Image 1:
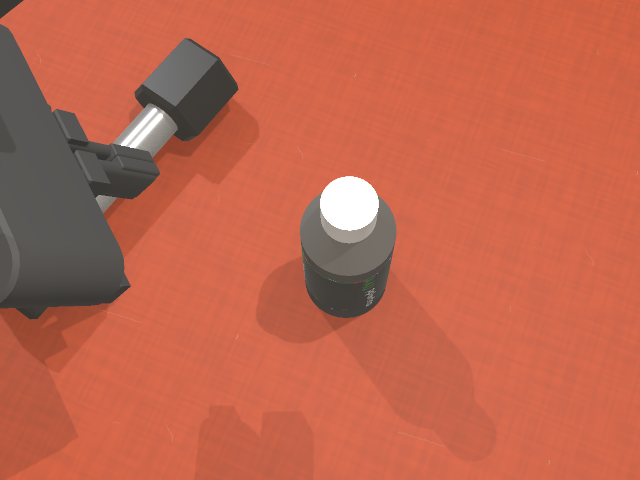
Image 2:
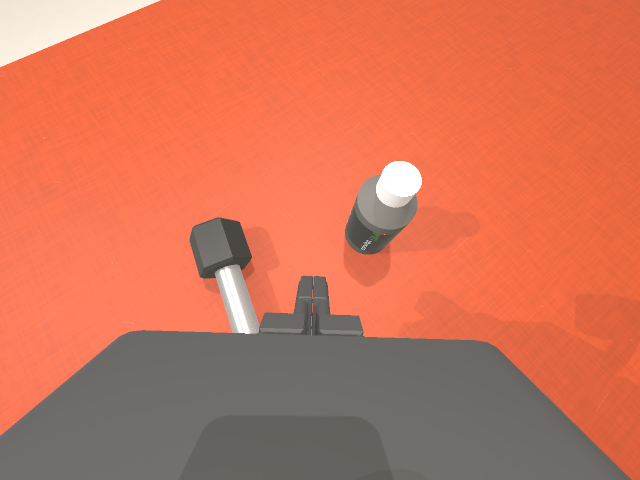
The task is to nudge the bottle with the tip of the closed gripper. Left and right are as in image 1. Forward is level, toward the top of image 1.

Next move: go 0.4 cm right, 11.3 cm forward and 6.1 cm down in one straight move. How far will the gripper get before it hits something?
All the way
